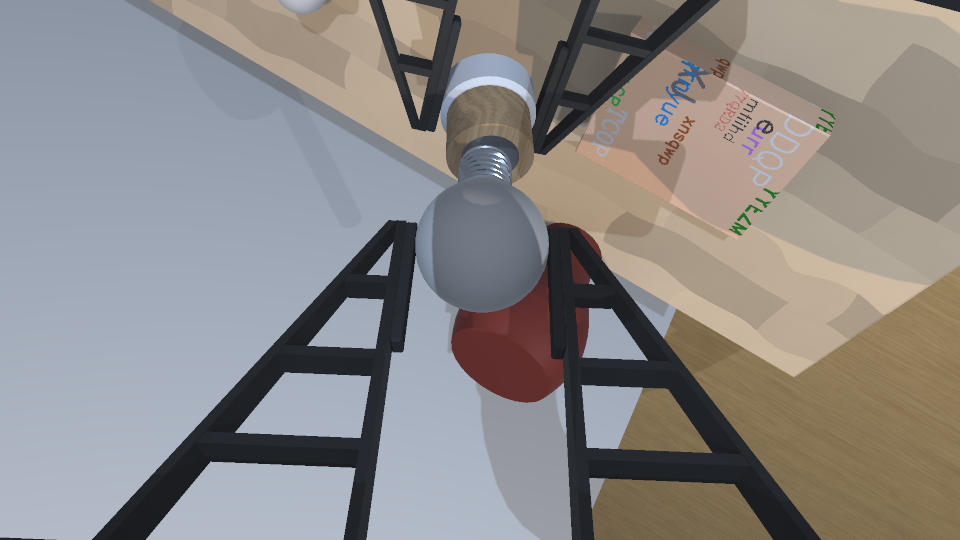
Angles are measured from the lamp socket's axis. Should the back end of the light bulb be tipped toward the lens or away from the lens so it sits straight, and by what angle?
Away from the lens, 10°
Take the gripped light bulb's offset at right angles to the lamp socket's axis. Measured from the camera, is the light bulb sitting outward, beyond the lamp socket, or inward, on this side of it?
Outward
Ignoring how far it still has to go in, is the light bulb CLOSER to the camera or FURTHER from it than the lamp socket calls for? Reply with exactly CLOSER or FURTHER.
FURTHER
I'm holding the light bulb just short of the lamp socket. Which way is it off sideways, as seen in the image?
Left.
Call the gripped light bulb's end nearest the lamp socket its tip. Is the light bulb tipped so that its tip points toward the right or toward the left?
Its tip points toward the right.
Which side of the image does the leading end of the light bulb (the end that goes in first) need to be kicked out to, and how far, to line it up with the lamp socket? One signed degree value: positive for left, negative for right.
3°
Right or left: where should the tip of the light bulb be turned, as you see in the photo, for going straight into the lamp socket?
left
